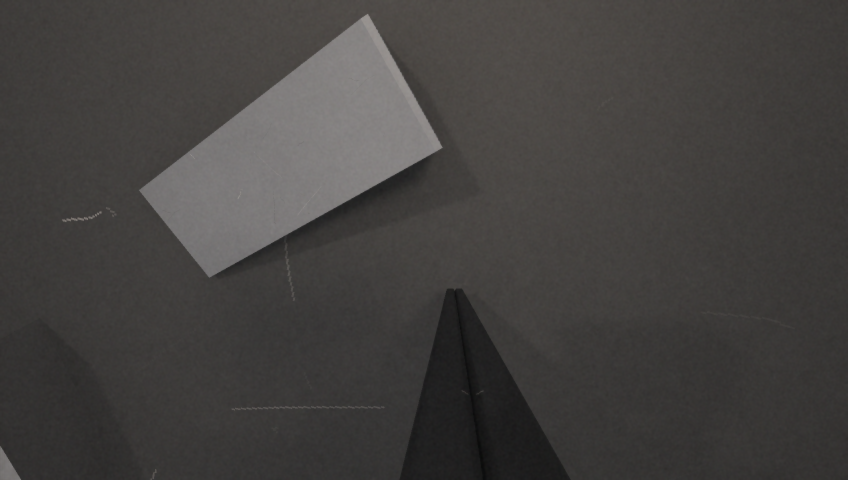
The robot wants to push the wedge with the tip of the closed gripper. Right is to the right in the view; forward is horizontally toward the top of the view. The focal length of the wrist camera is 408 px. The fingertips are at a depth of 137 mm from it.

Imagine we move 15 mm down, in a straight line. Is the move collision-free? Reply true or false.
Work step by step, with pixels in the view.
Path of the gripper's tip: [453, 306] to [451, 287]
Height above the table: 10 mm to -6 mm
After 10 mm, a finger hits the table at [453, 279].
Answer: false
